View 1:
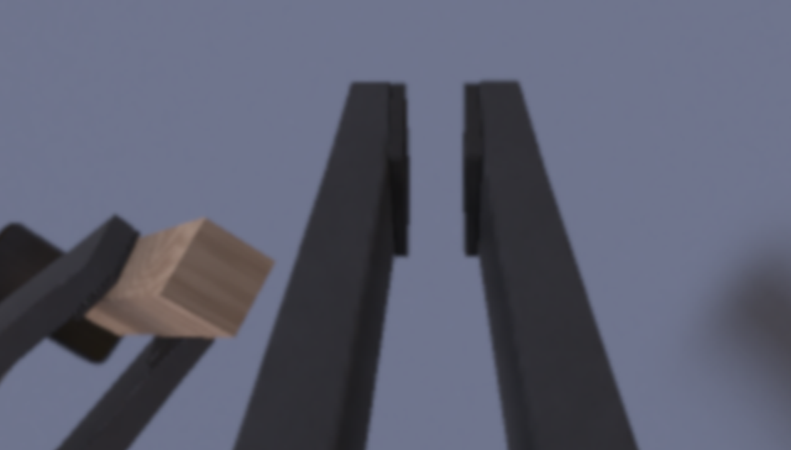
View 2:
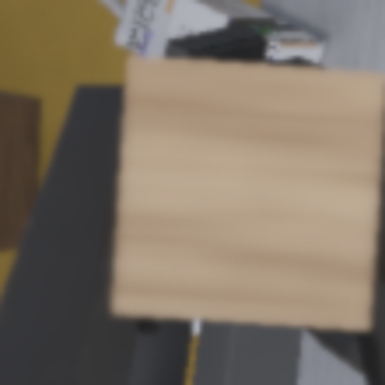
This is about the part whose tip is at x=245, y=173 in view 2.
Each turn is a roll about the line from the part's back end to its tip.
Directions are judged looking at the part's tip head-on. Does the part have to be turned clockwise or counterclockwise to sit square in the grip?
clockwise
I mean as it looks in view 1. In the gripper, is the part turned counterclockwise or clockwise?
counterclockwise
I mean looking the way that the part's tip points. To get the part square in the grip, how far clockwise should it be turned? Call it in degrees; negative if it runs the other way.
-4
